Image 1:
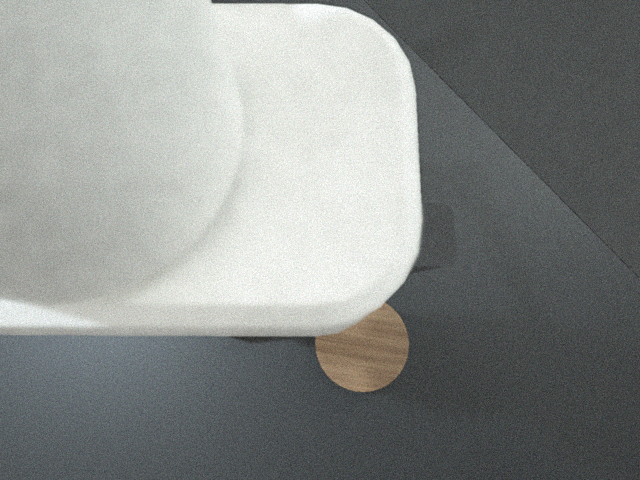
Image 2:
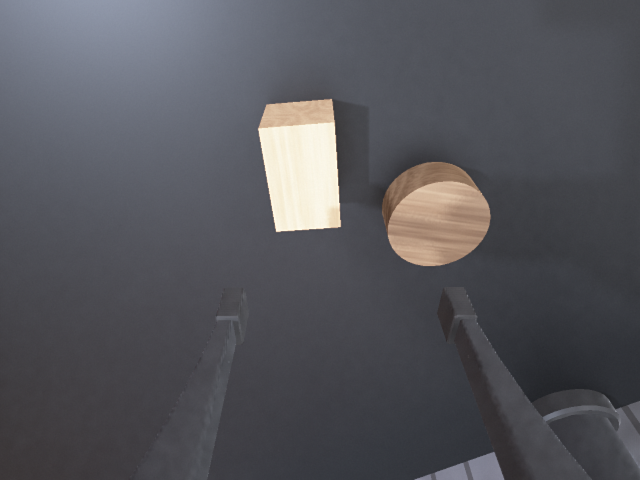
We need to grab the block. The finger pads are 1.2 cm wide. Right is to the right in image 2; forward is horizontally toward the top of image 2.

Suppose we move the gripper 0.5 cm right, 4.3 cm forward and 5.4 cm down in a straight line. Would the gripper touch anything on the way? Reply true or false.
false
